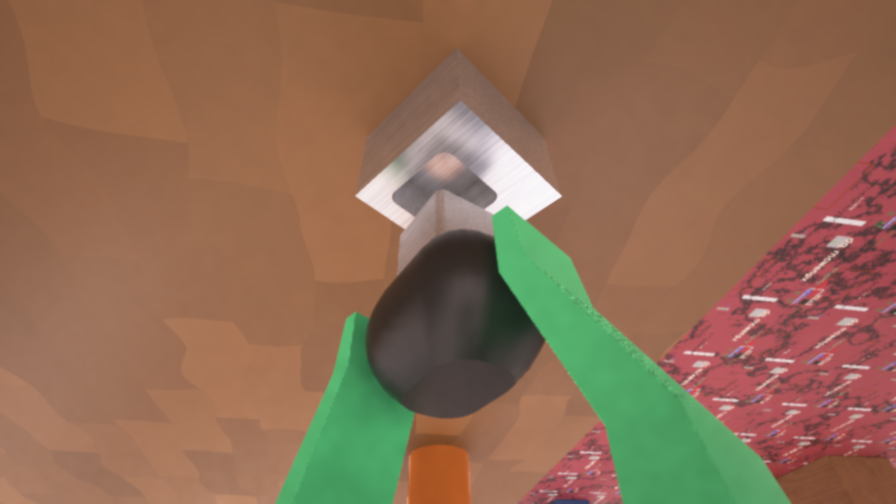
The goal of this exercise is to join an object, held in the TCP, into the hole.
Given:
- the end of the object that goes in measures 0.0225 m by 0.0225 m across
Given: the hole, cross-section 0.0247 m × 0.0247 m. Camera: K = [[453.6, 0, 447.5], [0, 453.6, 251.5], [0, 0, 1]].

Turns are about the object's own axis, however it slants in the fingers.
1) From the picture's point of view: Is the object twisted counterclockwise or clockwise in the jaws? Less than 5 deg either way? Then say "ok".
Counterclockwise

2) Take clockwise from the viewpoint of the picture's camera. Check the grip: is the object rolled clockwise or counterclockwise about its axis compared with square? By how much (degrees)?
12 deg counterclockwise

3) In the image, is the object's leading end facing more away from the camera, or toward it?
Away

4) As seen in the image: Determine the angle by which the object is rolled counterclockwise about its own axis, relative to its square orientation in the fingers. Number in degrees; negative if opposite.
12
